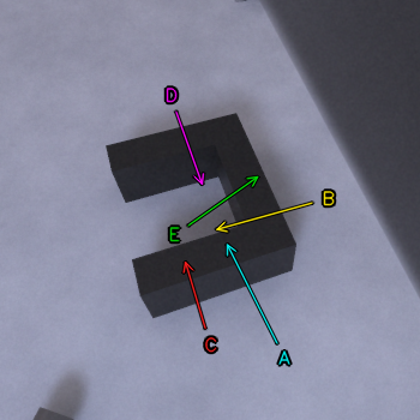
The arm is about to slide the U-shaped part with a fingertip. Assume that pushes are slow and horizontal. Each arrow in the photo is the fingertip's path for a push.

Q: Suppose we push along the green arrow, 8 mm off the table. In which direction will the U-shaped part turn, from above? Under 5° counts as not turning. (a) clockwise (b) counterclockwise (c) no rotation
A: c
